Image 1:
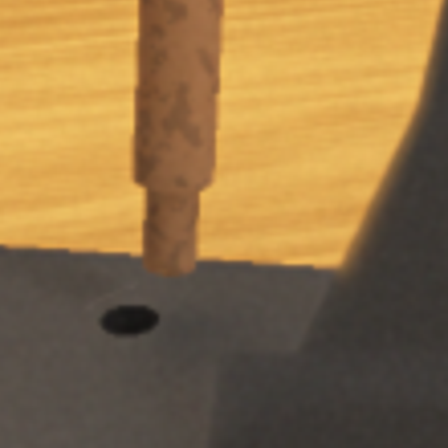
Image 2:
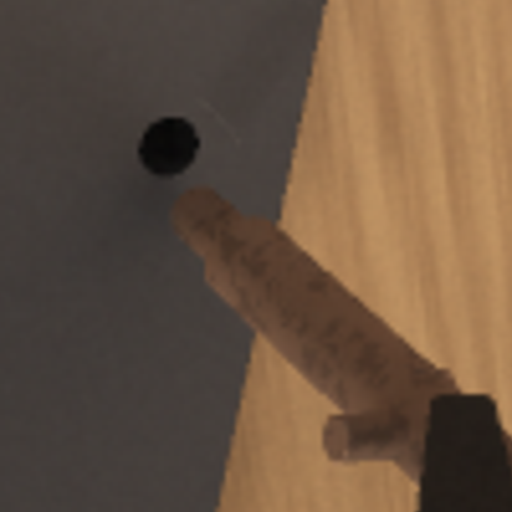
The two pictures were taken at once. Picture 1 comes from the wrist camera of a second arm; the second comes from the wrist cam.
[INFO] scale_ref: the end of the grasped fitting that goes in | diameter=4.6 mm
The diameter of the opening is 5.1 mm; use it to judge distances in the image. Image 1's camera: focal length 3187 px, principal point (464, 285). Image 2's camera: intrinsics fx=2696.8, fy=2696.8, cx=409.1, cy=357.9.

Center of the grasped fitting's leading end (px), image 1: (168, 265)
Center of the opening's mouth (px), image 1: (129, 320)
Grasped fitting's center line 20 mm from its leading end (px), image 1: (179, 43)
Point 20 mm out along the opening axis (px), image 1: (112, 114)
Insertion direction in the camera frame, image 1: [0.01, 0.85, 0.52]
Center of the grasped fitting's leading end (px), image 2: (195, 211)
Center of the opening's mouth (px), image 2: (169, 146)
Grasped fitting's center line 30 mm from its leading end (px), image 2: (392, 394)
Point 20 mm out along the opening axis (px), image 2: (263, 238)
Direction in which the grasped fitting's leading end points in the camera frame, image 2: [-0.52, -0.47, 0.71]
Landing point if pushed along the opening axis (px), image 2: (172, 188)
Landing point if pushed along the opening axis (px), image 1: (172, 316)

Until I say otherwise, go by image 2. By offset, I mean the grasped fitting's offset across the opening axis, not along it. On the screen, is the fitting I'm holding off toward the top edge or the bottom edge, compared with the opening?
bottom

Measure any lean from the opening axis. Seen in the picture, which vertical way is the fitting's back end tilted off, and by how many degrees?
Down, 6°

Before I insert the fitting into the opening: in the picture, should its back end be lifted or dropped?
Lifted

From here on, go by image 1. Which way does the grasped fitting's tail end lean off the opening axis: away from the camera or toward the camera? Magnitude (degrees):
Away, 7°
